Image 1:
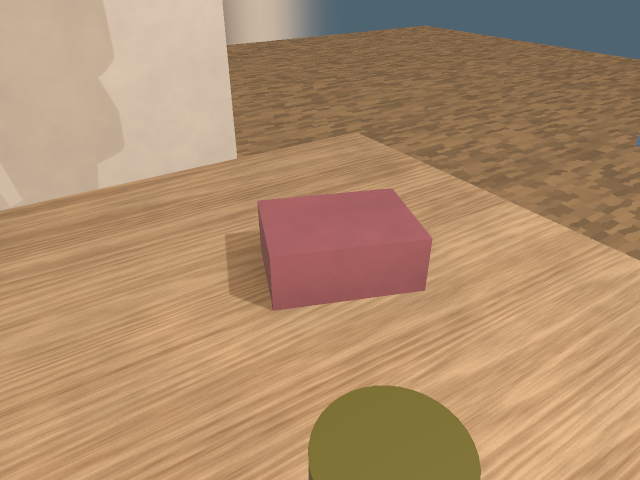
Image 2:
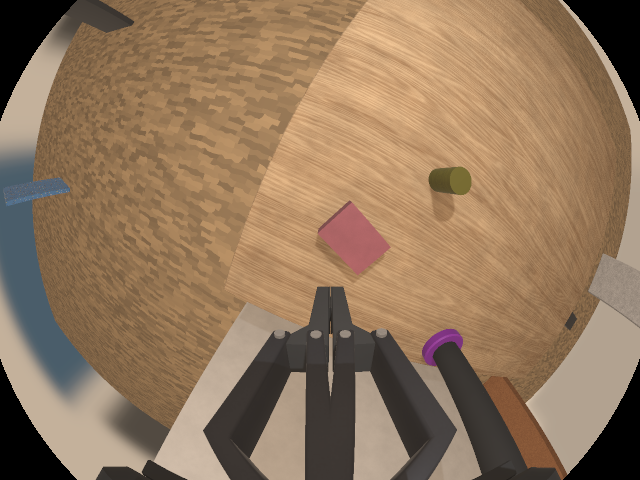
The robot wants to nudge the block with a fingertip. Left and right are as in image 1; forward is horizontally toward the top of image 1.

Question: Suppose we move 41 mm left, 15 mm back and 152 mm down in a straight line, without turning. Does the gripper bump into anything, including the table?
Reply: Yes
